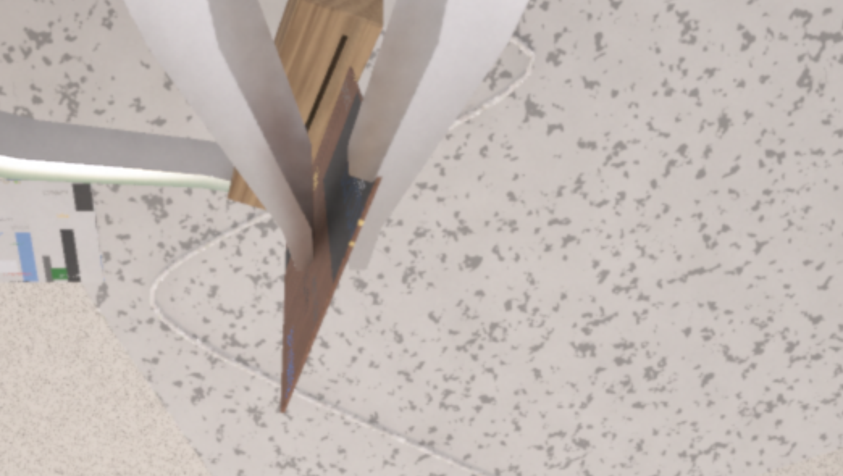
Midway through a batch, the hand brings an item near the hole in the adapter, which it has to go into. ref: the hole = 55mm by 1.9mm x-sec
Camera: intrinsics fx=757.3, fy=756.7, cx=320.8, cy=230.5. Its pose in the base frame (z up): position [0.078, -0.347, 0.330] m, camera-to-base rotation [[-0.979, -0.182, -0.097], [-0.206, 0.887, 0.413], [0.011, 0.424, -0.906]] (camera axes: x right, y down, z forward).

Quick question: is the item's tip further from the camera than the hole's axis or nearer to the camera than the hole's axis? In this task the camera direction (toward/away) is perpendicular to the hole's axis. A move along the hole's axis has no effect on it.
further
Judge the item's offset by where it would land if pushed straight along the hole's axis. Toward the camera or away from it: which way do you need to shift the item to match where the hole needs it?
Toward
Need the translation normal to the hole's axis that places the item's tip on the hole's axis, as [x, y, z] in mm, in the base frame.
[2.8, -1.4, 0.4]
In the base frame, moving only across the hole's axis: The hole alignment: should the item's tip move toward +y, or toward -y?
-y
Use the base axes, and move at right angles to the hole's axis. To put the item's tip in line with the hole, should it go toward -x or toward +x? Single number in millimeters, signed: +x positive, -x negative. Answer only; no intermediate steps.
2.8
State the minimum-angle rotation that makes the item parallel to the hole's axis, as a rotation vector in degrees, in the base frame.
[-19, 1, 0]
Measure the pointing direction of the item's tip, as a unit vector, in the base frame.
[0.01, 0.03, -1.00]
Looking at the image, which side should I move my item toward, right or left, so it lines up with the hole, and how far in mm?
Left, 2.6 mm
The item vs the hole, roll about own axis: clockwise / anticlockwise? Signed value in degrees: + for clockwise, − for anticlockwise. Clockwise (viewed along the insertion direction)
0
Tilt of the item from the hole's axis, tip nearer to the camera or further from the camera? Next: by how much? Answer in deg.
further, 19°
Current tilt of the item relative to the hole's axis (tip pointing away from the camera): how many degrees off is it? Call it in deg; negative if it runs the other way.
19
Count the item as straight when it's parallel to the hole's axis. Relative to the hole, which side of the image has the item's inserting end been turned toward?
Left
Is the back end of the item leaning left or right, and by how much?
Right, 3°
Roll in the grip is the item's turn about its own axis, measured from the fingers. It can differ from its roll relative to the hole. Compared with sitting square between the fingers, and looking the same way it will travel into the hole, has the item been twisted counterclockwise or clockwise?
clockwise
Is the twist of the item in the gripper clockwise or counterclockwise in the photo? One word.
clockwise
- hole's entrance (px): (313, 112)
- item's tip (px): (317, 155)
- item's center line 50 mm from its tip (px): (323, 223)
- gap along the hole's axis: 19.4 mm
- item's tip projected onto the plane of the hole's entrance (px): (321, 118)
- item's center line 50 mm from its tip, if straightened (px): (306, 279)
